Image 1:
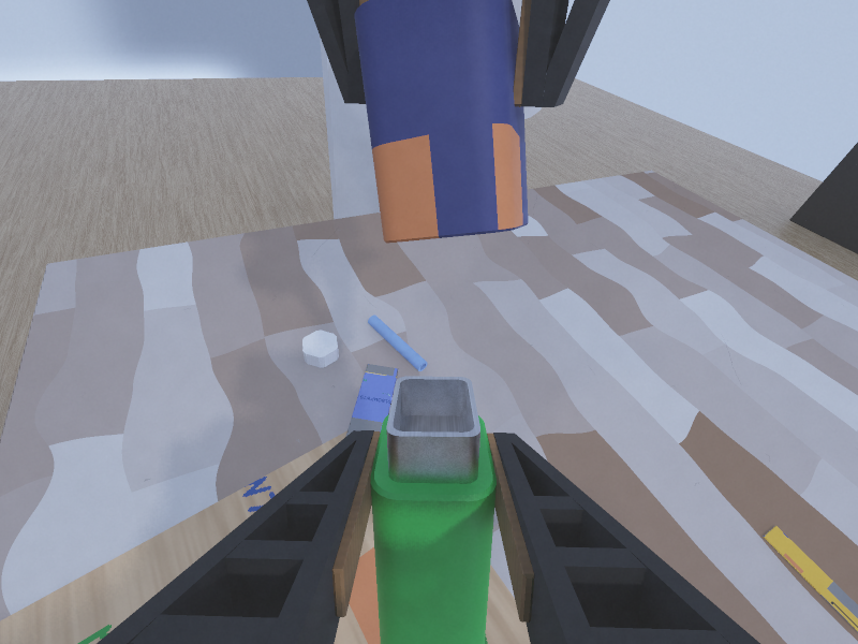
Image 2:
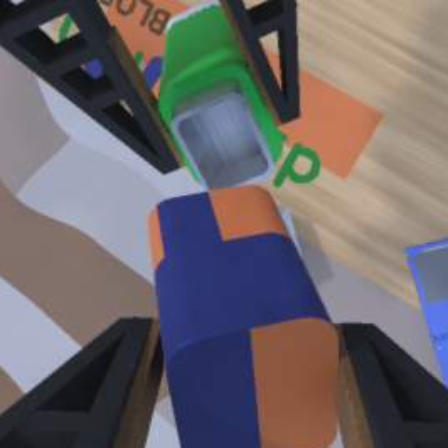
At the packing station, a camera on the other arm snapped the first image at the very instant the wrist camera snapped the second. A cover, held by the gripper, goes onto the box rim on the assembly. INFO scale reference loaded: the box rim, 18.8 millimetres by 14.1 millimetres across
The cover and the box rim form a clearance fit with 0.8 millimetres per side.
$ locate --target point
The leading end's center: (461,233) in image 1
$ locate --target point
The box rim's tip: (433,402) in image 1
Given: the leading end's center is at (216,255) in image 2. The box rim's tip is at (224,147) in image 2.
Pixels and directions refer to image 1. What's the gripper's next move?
Tilt the cover's back end 6 degrees to the right and 4 degrees toward the viewer, pivoting on its leading end. Turn it 19 degrees anticlockwise, as seen from its back end. Shift the cover 4.0 mm to the left and 2.9 mm toward the viewer. Then push it straight on.
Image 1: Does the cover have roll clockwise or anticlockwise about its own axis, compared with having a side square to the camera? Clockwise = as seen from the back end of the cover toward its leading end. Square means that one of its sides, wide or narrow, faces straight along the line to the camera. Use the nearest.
clockwise
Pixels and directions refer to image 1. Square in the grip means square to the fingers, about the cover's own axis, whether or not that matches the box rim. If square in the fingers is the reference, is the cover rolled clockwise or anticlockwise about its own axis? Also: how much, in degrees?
anticlockwise, 5 degrees
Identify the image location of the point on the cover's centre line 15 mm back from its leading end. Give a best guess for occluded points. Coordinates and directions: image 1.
(452,124)
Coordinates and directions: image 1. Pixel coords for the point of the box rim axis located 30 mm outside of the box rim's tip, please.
(434,217)
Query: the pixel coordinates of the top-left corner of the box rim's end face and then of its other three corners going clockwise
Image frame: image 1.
(397,376), (470,376), (482,437), (384,435)
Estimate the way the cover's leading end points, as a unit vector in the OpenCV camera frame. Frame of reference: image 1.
[0.11, 0.96, 0.25]
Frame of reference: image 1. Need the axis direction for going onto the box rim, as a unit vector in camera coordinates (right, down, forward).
[0.00, 0.94, 0.33]
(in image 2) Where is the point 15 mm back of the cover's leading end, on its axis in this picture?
(236,328)
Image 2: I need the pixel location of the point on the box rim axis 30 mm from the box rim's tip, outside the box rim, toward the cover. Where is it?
(235,240)
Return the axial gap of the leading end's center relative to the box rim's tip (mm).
27.5 mm
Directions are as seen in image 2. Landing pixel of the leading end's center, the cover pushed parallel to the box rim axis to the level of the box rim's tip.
(210,168)
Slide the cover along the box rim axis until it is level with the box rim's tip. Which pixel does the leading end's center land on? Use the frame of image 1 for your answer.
(456,394)
